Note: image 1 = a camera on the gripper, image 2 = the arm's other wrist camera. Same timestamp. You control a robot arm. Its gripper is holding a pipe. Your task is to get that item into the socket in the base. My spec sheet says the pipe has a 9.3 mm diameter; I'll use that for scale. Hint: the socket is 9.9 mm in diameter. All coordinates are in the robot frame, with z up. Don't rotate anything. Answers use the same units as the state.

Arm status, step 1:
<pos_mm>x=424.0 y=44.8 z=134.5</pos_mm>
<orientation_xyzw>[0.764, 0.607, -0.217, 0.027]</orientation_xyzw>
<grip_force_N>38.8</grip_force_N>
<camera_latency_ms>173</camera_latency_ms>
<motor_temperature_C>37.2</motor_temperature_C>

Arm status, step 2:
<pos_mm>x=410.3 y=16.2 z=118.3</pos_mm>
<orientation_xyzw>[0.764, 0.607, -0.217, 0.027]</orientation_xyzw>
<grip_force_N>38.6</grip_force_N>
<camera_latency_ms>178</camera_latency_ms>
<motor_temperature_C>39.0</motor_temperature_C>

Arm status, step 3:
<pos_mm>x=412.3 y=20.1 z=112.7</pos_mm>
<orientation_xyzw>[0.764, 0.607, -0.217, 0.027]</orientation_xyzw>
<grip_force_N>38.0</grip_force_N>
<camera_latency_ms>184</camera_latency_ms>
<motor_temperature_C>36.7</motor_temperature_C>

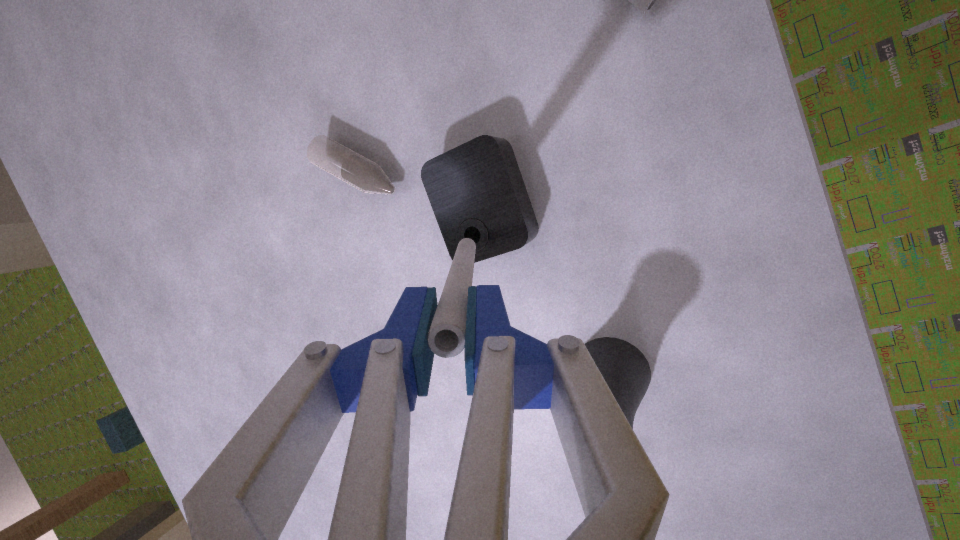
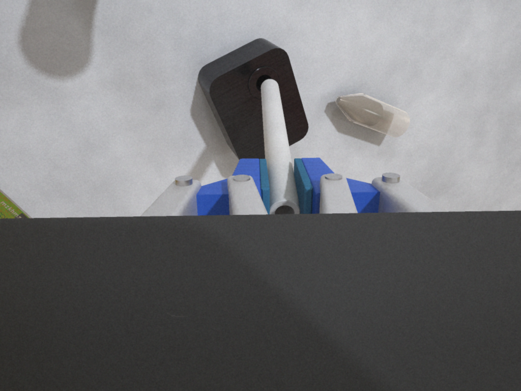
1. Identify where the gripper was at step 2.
x=410.3 y=16.2 z=118.3

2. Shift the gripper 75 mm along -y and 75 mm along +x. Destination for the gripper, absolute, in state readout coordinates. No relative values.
x=487.3 y=-54.9 z=112.7

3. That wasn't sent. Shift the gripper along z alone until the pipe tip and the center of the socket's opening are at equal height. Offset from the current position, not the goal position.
x=0.0 y=0.0 z=-16.1
